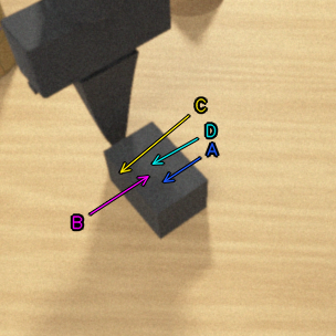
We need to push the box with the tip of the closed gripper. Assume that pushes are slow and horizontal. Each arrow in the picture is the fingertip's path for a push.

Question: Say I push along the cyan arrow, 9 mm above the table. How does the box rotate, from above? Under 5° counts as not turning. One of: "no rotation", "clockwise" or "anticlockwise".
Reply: anticlockwise
